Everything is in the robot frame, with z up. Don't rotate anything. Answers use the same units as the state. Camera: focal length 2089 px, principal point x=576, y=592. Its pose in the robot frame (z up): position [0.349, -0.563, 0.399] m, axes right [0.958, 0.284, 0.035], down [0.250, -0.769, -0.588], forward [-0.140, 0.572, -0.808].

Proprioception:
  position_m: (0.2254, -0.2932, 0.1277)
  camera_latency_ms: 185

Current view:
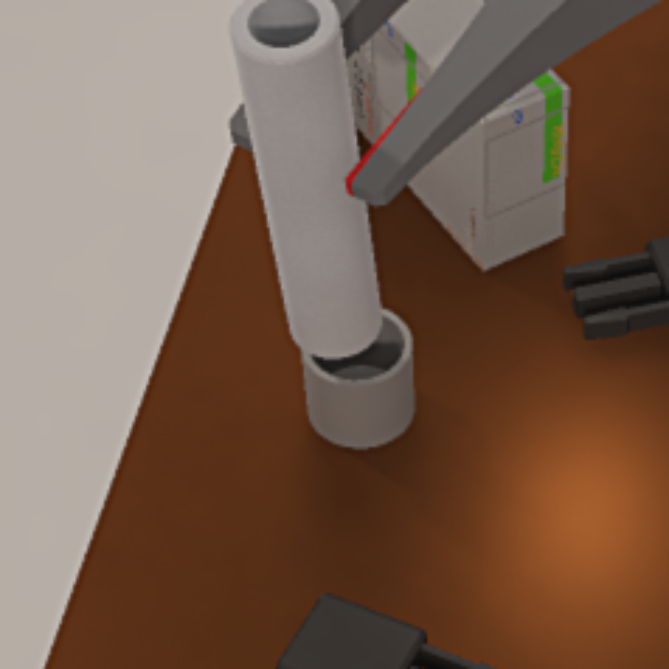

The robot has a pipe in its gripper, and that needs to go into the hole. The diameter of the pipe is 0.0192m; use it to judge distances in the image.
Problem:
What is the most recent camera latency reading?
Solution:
185 ms
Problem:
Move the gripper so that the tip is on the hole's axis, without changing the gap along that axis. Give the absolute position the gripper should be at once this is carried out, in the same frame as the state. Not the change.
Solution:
(0.2273, -0.2875, 0.1277)
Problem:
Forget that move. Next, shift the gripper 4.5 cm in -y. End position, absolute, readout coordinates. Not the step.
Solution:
(0.2254, -0.3382, 0.1277)
